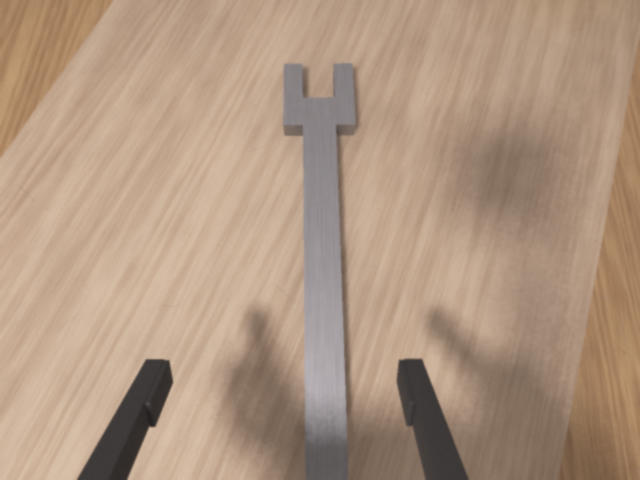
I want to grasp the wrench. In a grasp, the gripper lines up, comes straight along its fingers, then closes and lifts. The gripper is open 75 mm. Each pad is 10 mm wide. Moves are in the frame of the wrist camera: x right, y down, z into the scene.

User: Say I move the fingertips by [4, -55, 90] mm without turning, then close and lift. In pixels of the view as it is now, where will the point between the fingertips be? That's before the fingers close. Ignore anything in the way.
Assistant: [306, 218]

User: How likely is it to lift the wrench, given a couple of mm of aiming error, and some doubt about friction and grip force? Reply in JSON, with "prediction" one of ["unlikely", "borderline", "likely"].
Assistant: {"prediction": "likely"}

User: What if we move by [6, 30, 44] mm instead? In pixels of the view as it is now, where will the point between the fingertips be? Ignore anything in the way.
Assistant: [305, 410]

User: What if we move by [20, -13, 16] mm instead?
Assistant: [343, 322]

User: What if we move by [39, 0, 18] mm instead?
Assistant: [391, 356]

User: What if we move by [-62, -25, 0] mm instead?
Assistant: [100, 295]
